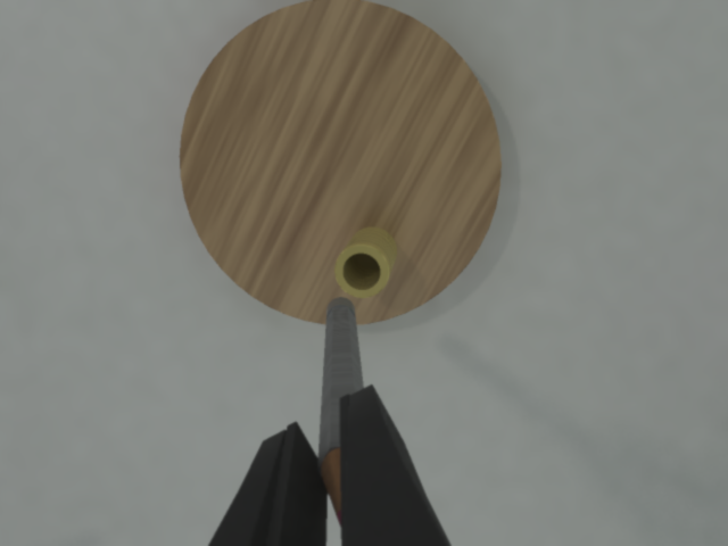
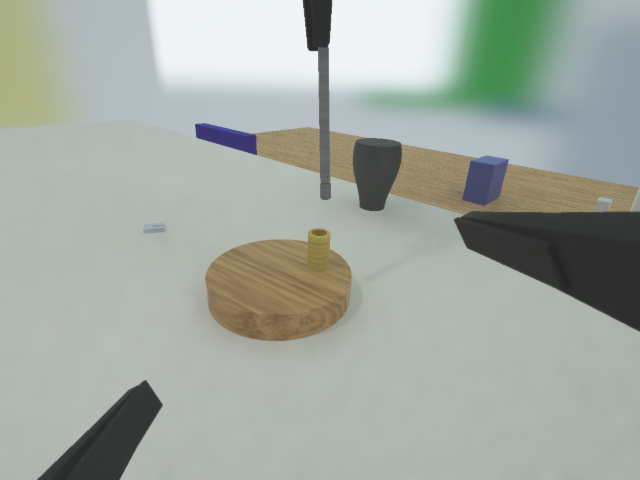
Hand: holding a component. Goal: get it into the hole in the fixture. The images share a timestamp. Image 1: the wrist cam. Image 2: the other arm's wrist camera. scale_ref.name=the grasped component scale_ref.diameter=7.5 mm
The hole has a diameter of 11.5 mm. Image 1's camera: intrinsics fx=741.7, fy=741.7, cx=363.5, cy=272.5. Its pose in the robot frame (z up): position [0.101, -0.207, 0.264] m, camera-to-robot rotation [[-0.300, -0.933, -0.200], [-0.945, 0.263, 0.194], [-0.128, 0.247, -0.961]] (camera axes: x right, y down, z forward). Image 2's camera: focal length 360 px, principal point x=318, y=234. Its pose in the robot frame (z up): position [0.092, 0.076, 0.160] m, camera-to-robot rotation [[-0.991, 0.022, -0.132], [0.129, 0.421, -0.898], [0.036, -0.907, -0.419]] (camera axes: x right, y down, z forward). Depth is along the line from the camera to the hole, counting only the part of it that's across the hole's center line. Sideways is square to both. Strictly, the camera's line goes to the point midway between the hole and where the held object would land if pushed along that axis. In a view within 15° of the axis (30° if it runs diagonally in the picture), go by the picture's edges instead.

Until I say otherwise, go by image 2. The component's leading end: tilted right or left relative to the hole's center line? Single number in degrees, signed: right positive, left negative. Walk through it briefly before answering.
Leading end at x=325, y=199
50 mm back along its center line: x=324, y=124
If it were straight, that would be at x=329, y=125
The difference has a component of 4.6 px left
At about 1.53 px/mm, that's 4.6 / 1.53 = 3.0 mm
Its rear end leans asin(3.0 / 50) = 3° that way, so its leading end points right
Answer: +3

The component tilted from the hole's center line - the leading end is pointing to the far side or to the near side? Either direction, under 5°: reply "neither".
near side

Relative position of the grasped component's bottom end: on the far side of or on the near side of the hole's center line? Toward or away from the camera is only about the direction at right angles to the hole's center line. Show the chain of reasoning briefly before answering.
Image 2: leading end at x=325, y=199, hole at x=319, y=232
Image 1: leading end at x=340, y=310, hole at x=361, y=271
Let g be the gap along the axis, d the offset away from image 2's camera, and s the offset to the right in image 2
s ≈ 3.5 mm
In image 2 it looks 23.5 mm out along the axis: 0.91 g + 0.41 d = 23.5
In image 1 it looks -0.1 mm across the axis (right is positive): 0.81 d + 0.59 s = -0.1
Solving: g = 27.0 mm, d = -2.7 mm
Answer: near side

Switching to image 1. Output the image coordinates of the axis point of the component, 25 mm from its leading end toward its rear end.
x=341, y=332

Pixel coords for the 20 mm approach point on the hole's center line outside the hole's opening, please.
x=352, y=289

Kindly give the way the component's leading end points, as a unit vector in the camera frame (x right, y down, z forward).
[-0.04, -0.16, 0.99]

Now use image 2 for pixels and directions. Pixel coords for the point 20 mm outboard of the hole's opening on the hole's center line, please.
x=320, y=207

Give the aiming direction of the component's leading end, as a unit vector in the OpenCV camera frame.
[0.02, 0.97, 0.25]

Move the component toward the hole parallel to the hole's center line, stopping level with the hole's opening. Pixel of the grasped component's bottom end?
x=323, y=234

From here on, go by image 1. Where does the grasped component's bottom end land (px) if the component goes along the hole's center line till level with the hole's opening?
x=354, y=283

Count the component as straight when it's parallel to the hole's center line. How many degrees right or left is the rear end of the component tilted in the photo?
6° right.

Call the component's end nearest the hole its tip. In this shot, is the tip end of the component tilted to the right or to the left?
It's tilted to the left.
